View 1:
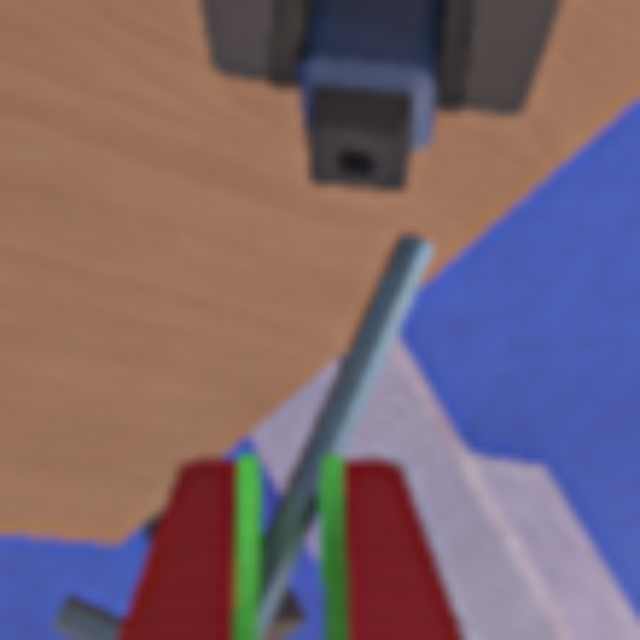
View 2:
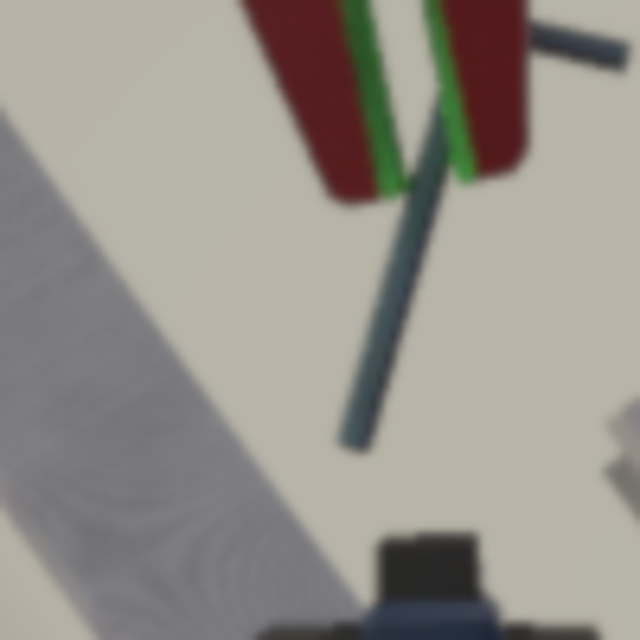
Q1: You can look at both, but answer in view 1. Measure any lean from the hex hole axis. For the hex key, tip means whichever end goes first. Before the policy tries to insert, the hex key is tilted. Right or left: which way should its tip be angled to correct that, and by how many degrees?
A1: Left, 14 degrees

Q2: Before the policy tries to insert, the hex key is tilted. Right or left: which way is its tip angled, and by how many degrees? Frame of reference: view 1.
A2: Right, 14 degrees

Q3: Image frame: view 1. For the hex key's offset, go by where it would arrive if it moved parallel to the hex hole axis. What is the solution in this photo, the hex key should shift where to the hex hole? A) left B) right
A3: A

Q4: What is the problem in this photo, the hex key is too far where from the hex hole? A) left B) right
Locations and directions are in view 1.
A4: B

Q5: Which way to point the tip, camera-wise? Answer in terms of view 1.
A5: Away from the camera.

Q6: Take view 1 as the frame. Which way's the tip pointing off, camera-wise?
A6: Toward the camera.

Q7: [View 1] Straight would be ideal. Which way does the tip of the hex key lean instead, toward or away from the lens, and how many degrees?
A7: Toward the lens, 17°
